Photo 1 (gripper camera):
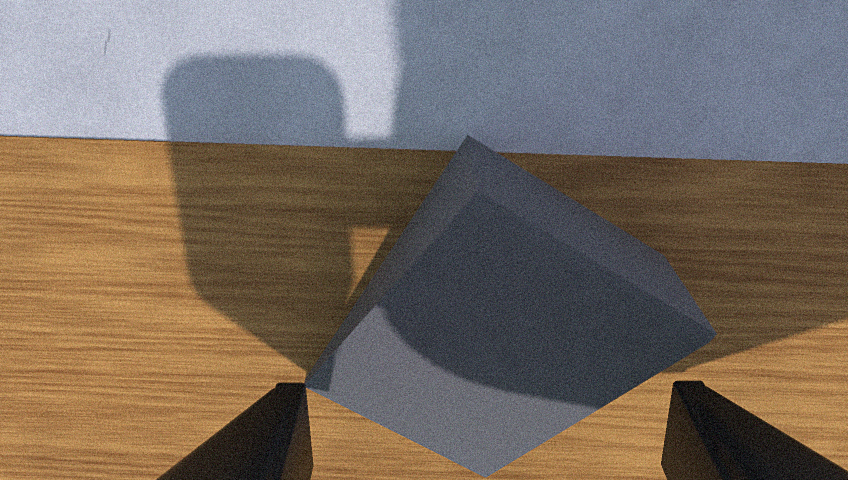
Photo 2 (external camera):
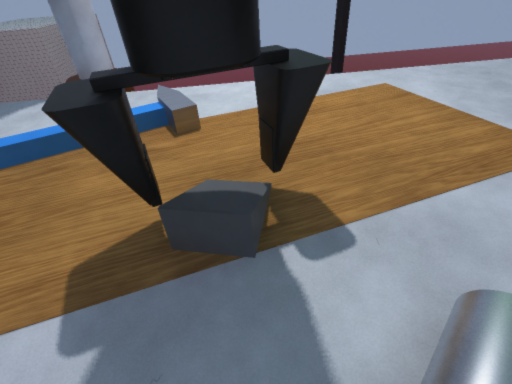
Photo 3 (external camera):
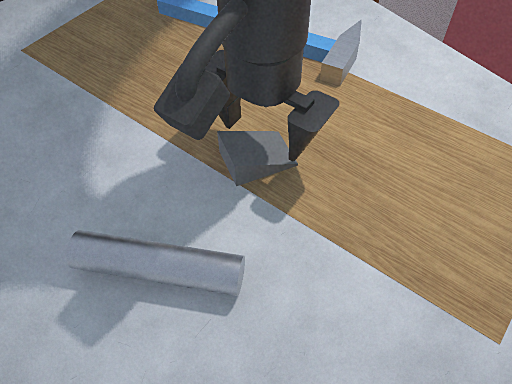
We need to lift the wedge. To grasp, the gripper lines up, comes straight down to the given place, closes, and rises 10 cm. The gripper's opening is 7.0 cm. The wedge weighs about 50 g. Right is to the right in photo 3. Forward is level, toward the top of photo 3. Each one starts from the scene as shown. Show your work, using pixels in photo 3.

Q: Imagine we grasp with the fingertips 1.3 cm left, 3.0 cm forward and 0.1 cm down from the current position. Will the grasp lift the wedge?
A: Open fingertips: (224, 104) and (279, 131)
Their height above the table: 1.9 cm
Way in: clear.
Between the pads: nothing. They close 0.6 cm short of it.
Answer: No.

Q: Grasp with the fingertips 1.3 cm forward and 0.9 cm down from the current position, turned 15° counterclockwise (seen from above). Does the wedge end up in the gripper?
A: Open fingertips: (232, 126) and (296, 142)
Their height above the table: 1.1 cm
Way in: clear.
The fingers overlap it by 0.8 cm from their tips.
They meet a corner or a slope.
That's too steep for friction to hold.
Answer: No.
